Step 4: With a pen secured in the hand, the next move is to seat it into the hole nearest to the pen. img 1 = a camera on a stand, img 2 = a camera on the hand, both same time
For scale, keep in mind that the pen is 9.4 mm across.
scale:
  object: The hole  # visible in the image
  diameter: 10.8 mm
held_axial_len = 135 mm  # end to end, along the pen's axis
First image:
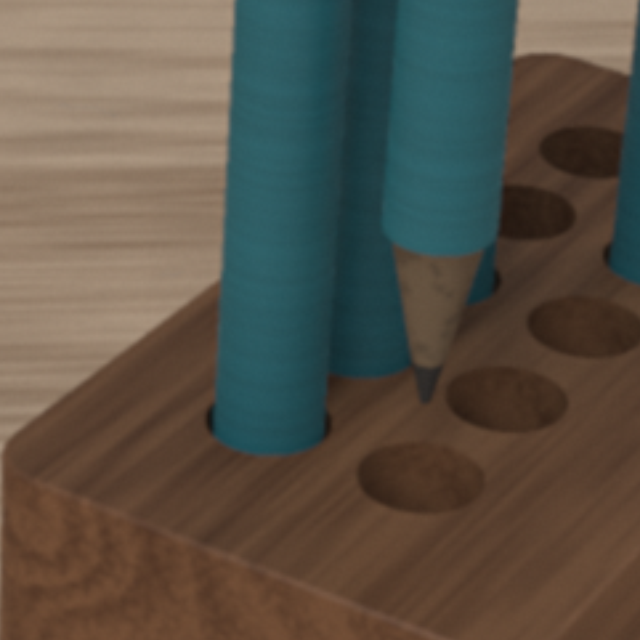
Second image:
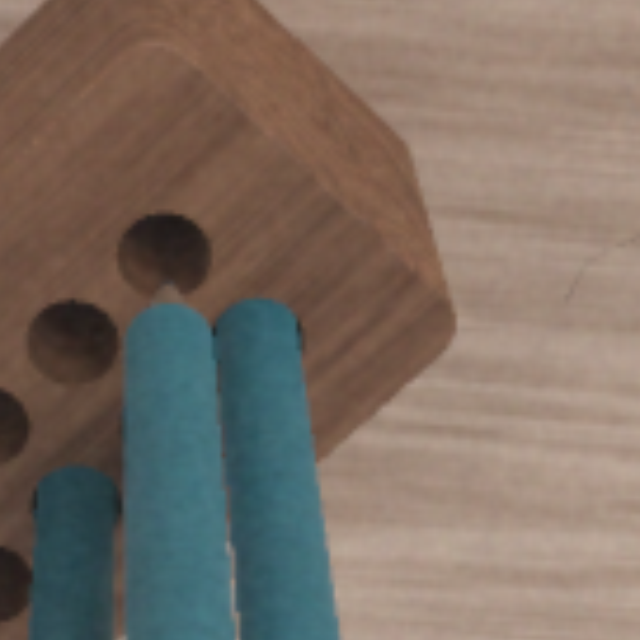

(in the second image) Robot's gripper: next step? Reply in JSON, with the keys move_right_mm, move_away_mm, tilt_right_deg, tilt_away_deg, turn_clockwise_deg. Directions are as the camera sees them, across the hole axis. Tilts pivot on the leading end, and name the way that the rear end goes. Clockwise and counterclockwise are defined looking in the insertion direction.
{"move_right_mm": -0.2, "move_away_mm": 0.1, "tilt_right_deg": 0, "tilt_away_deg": 0, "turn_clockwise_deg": 0}
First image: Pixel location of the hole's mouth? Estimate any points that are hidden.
(420, 477)
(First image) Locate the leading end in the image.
(425, 400)
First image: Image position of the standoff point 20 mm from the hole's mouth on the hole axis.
(437, 272)
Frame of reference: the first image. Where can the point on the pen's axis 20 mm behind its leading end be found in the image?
(442, 190)
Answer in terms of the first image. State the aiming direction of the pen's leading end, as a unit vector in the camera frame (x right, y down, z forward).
[-0.11, 0.87, 0.48]
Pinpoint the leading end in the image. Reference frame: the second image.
(167, 282)
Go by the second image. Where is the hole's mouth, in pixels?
(164, 256)
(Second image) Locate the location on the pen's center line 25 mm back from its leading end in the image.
(170, 377)
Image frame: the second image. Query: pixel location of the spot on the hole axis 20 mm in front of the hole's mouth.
(166, 328)
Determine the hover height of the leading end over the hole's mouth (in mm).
8
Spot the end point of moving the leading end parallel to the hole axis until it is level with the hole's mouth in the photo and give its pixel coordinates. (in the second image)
(166, 256)
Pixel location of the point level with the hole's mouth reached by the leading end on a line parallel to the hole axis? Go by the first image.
(418, 478)
